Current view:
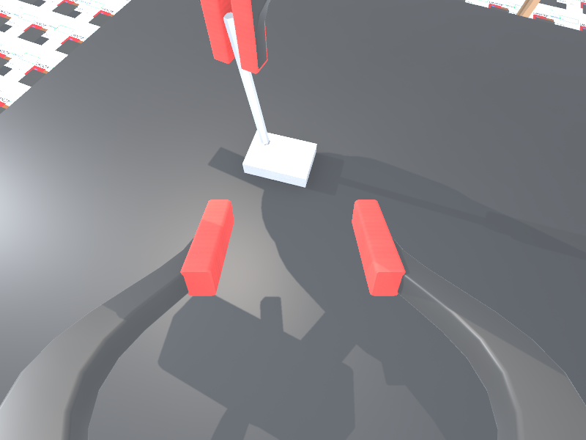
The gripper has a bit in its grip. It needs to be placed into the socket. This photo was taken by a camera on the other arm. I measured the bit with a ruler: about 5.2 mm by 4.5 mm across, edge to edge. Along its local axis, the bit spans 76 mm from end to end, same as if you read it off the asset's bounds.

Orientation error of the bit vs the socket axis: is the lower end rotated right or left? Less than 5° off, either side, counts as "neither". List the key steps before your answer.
Lower end at (265, 141)
50 mm back along its center line: (245, 72)
If it were straight, that would be at (258, 71)
The difference has a component of 12.6 px left
At about 2.12 px/mm, that's 12.6 / 2.12 = 5.9 mm
Its top leans asin(5.9 / 50) = 7° that way, so its lower end points right
So: right
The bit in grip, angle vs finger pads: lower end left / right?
right
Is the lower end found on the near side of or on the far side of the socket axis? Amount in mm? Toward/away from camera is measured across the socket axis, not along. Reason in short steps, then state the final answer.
Lower end at (265, 141), socket at (266, 141)
Gap along the axis ≈ 9.1 mm
Pushed straight in, it lands at (266, 150)
Its miss has a component of 9.0 px to the near side
Scale that way ≈ 1.21 px/mm
Offset = 9.0 / 1.21 = 7.4 mm
So: 7.4 mm to the near side
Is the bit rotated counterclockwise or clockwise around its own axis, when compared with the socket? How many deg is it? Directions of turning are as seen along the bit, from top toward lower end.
Can't tell exactly from this view: probably between 5° clockwise and 32° counterclockwise. A closer look or another angle would help.
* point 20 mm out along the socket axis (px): (263, 119)
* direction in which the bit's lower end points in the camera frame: [0.10, 0.42, 0.90]
